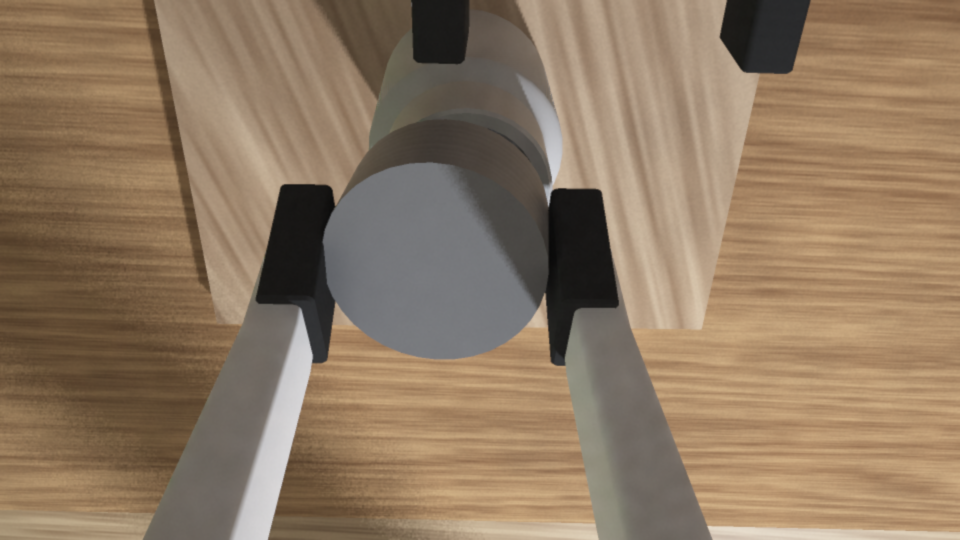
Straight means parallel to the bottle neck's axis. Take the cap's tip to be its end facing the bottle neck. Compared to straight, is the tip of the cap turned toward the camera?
No
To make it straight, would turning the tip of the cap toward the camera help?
Yes
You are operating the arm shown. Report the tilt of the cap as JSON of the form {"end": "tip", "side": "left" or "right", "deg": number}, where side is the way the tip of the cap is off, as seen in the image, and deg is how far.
{"end": "tip", "side": "right", "deg": 6}
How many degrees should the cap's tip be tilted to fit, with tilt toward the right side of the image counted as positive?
-6°
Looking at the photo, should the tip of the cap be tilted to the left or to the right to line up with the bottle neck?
To the left.
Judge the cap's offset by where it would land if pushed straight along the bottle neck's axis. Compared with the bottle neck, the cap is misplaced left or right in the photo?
Left
